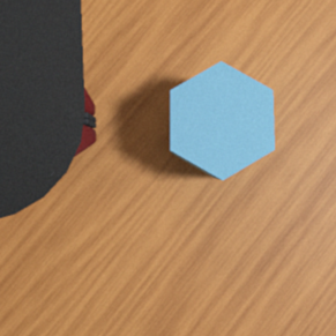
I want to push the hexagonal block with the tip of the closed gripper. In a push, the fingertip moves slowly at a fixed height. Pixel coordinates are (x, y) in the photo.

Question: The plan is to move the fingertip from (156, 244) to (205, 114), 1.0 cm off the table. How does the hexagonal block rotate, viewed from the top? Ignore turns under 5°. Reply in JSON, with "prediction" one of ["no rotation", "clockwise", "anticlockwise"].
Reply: {"prediction": "clockwise"}
